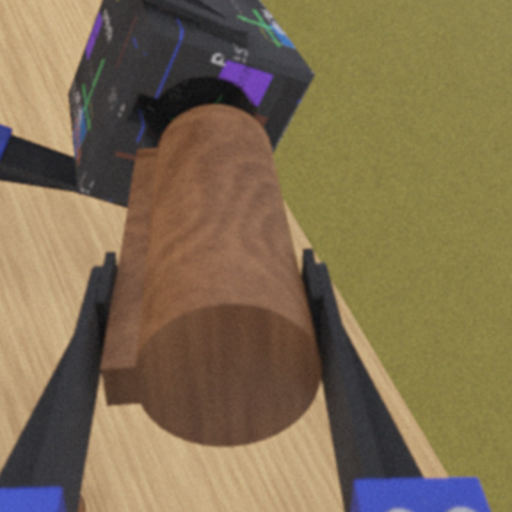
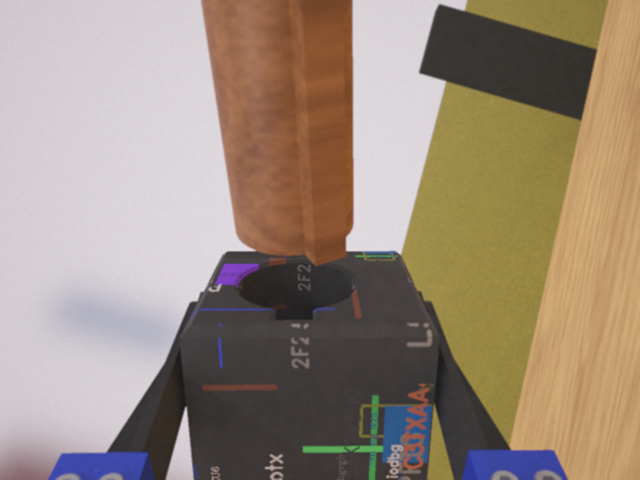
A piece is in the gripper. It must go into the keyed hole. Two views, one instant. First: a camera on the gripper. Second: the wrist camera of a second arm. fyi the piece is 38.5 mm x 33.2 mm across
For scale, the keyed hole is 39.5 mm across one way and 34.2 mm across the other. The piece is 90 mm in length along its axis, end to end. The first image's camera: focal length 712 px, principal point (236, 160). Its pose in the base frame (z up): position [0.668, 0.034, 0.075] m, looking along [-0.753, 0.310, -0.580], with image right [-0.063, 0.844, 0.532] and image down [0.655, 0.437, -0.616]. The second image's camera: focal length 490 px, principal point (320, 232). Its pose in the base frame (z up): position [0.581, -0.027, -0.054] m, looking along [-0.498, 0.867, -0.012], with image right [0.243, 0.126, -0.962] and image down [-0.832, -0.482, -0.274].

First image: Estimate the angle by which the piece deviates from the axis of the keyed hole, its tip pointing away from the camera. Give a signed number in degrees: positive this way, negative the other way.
11

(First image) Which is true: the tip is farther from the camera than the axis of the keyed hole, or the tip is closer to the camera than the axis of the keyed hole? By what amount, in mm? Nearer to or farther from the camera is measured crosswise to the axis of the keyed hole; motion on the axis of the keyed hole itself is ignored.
Closer, 0.3 mm

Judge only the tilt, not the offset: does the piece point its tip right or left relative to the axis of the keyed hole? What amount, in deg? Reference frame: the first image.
Right, 8°

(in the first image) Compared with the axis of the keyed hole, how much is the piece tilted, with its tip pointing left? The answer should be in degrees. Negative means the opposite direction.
-8

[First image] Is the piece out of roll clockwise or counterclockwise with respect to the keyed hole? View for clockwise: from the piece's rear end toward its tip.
Counterclockwise

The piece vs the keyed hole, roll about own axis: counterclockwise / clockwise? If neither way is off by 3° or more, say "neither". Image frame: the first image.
Counterclockwise

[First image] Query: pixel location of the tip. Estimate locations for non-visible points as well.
(214, 158)

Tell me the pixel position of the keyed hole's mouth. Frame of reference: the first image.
(202, 127)

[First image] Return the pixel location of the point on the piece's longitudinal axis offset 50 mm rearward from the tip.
(220, 254)

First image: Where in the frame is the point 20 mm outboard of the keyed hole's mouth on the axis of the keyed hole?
(216, 162)

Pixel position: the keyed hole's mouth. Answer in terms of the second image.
(296, 281)

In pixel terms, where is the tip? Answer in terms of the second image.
(294, 222)

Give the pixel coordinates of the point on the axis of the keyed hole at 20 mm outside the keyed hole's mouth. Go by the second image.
(295, 215)

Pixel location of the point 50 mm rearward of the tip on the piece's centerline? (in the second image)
(280, 32)

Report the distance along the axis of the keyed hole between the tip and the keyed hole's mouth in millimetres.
18.0 mm

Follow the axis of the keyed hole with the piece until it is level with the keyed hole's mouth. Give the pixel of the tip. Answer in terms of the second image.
(295, 281)

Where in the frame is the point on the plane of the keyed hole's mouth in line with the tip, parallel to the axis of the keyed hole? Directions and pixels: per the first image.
(202, 126)

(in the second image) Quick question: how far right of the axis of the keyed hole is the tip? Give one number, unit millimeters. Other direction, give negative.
-0.3
